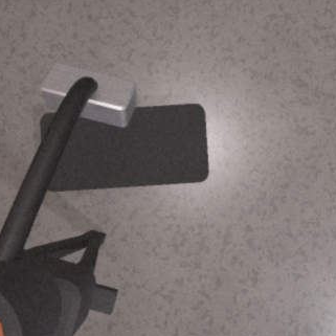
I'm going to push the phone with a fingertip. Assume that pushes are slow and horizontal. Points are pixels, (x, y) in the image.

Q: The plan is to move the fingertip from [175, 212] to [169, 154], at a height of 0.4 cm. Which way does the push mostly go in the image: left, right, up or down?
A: up

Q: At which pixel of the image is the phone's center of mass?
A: [125, 147]

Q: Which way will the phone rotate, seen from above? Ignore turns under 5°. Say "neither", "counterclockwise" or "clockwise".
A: counterclockwise
